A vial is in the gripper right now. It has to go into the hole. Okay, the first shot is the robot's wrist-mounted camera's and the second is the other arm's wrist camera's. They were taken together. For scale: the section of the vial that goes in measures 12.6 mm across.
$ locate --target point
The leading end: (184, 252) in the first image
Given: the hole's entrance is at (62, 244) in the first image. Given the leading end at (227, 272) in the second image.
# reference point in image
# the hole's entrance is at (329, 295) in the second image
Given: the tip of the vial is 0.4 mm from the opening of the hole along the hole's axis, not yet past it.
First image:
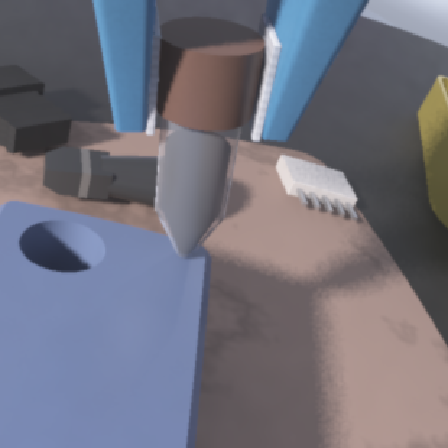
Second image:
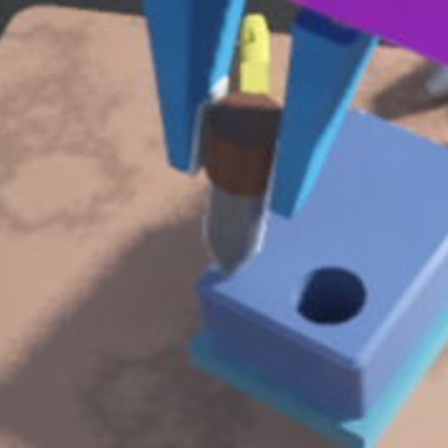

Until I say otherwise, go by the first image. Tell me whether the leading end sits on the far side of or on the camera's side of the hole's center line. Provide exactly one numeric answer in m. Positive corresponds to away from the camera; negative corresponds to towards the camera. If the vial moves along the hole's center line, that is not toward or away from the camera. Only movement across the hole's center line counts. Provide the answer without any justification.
+0.007
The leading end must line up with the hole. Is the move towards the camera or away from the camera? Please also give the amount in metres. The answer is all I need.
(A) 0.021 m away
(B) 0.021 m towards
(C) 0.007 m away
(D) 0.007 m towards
D
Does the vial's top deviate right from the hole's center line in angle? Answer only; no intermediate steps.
no
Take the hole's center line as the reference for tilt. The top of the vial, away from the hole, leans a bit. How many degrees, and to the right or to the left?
10° to the left
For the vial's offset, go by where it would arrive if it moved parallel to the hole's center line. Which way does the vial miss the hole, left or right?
right
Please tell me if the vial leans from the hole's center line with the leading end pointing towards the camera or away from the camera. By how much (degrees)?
8° away
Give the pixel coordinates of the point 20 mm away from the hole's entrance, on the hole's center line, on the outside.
(79, 152)
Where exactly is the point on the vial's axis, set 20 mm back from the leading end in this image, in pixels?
(195, 170)
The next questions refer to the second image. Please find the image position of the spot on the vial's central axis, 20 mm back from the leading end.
(236, 212)
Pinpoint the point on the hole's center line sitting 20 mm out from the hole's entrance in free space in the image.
(324, 235)
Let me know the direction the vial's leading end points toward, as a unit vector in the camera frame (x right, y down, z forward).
[-0.19, 0.56, 0.81]
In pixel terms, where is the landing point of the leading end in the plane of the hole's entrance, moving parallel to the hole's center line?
(227, 274)
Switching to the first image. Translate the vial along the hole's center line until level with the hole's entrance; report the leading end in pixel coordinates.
(184, 254)
